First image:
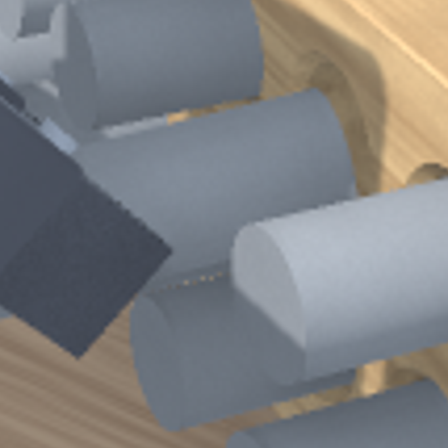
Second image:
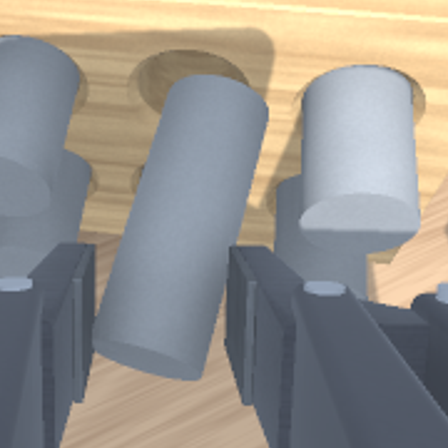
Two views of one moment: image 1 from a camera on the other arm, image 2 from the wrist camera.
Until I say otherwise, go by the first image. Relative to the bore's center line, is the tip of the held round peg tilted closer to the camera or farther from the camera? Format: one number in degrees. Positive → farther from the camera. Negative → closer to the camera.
-12
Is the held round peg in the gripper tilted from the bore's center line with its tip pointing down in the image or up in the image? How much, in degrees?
up, 2°
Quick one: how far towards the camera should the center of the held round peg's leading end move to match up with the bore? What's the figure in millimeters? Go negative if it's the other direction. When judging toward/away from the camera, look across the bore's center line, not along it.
-5.1
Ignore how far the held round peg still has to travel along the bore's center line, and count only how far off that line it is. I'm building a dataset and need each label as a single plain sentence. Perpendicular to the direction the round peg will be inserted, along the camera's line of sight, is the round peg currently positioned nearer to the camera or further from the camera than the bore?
It is positioned nearer to the camera.
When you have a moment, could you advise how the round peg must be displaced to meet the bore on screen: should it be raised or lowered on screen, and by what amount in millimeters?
Raised, 3.0 mm
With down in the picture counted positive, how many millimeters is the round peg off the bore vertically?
3.0 mm
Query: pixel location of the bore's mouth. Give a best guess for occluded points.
[327, 136]
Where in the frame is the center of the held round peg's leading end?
[331, 157]
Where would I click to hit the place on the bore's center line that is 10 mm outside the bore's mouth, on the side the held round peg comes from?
[263, 150]
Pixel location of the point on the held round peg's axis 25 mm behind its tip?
[157, 202]
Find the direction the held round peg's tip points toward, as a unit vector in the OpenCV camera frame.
[0.96, -0.23, 0.15]
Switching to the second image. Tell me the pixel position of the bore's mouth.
[188, 96]
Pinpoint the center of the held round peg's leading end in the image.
[217, 107]
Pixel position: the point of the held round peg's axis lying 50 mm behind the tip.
[146, 354]
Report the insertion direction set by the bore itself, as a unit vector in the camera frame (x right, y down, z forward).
[0.15, -0.86, 0.48]
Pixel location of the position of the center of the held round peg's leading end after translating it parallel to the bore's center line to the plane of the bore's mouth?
[219, 97]
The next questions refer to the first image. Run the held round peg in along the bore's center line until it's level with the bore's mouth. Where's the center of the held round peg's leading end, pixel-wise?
[348, 154]
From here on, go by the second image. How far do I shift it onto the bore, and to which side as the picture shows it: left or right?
5.9 mm to the left
